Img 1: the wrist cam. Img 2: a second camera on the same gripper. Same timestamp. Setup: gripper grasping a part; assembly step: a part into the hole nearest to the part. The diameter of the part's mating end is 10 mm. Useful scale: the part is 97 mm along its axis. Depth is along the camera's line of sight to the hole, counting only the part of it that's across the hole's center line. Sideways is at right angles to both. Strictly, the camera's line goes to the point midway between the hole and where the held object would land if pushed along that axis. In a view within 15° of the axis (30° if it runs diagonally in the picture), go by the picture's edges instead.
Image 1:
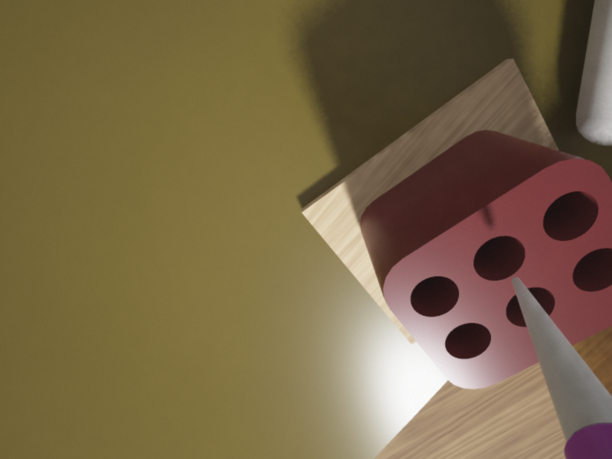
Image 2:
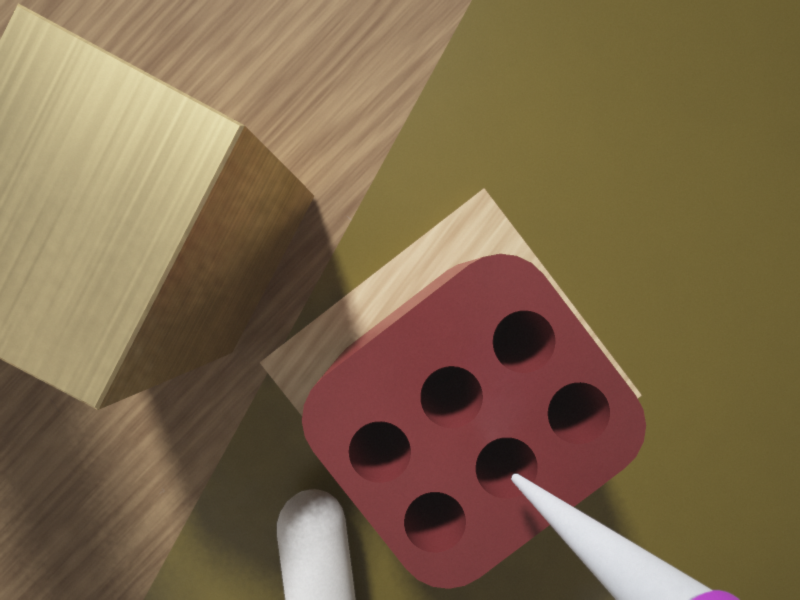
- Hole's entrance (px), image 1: (499, 258)
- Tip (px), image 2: (515, 478)
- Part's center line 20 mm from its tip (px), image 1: (541, 328)
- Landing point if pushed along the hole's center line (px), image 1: (498, 263)
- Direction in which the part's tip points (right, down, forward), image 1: [0.23, -0.40, 0.89]
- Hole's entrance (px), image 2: (506, 468)
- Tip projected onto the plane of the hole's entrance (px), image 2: (506, 461)
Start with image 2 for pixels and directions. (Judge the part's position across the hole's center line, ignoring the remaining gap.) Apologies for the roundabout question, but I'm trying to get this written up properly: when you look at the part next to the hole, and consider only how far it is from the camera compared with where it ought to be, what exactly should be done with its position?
Move it farther from the camera
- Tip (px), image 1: (515, 280)
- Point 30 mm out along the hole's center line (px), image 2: (545, 535)
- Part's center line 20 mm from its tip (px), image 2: (568, 522)
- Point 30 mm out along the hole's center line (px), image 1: (567, 324)
